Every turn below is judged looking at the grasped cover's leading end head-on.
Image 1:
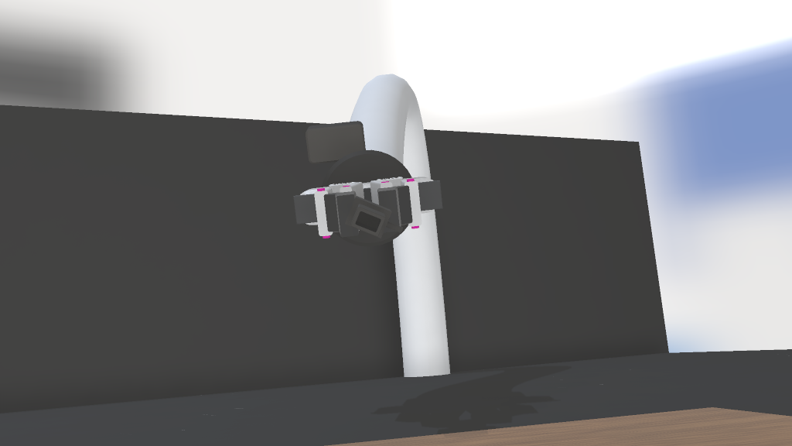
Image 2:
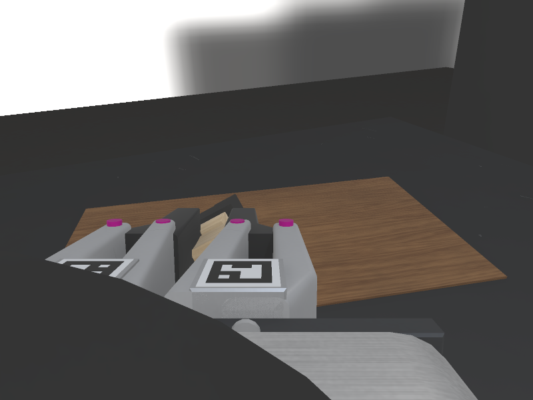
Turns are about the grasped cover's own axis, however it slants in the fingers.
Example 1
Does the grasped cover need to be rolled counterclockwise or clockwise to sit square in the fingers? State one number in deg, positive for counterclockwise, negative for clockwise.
28
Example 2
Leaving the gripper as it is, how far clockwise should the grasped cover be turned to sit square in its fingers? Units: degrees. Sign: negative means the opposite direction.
-28
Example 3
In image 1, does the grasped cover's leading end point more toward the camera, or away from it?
Toward
